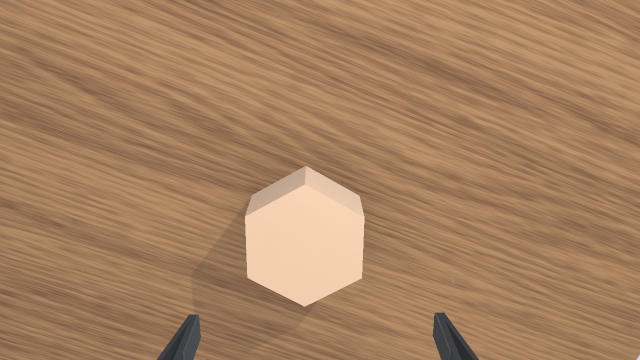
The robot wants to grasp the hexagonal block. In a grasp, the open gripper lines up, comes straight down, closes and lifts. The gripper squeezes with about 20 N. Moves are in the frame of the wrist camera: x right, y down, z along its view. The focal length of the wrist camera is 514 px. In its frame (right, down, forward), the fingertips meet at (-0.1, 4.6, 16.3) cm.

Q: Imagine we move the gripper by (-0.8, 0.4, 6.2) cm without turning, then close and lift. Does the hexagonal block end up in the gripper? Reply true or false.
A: false

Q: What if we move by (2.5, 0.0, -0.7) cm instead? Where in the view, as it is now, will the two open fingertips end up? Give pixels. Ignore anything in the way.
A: (275, 332) and (518, 330)

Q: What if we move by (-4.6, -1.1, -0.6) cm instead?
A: (46, 294) and (288, 292)

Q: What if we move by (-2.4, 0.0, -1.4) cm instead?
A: (104, 340) and (360, 337)

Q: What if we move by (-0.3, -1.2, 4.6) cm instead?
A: (218, 264) and (401, 263)

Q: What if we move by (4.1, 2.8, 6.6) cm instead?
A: (327, 347) and (493, 345)
